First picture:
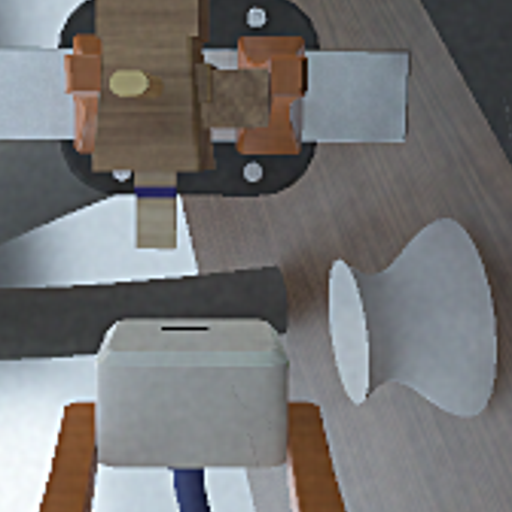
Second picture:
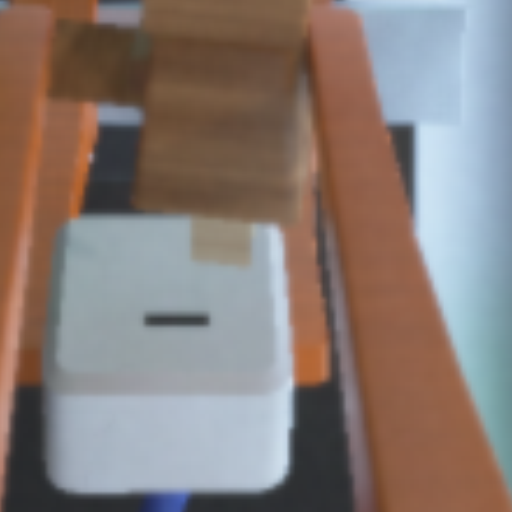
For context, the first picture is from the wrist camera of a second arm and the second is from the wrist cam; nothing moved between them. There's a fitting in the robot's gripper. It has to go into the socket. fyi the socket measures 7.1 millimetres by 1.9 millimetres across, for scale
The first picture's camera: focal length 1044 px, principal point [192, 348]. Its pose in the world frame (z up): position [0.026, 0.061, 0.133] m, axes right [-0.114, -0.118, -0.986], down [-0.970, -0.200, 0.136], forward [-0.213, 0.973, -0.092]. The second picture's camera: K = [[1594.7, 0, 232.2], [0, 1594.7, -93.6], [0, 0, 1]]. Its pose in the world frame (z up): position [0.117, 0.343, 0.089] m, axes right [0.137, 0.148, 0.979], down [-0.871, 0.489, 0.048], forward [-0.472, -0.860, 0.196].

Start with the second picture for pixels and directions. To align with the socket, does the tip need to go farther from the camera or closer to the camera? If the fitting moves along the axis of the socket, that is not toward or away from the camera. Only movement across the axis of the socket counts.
Farther

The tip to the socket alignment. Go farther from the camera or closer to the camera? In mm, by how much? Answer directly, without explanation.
3.7 mm farther

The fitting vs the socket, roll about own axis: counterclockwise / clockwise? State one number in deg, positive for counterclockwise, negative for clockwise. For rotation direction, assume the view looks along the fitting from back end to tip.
-10

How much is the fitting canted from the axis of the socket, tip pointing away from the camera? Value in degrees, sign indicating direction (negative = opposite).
1

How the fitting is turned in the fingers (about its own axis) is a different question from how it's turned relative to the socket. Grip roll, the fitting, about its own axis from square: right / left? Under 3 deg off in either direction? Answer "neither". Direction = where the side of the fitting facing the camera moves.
Left

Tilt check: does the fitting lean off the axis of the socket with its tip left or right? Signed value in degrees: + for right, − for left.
0
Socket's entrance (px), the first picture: [185, 328]
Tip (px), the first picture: [156, 248]
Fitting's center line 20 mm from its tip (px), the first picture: [154, 115]
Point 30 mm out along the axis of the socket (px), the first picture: [184, 127]
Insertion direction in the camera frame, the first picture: [0.00, 0.98, 0.20]
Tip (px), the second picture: [220, 261]
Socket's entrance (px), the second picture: [177, 319]
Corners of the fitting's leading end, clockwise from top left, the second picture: [191, 254], [251, 261], [249, 268], [189, 260]
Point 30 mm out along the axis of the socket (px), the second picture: [179, 94]
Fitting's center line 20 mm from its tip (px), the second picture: [226, 104]
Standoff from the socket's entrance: 11.7 mm
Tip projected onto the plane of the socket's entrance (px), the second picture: [218, 345]
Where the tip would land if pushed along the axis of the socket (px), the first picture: [157, 324]

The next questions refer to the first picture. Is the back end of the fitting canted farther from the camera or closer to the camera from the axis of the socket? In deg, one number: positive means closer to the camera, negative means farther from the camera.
-1
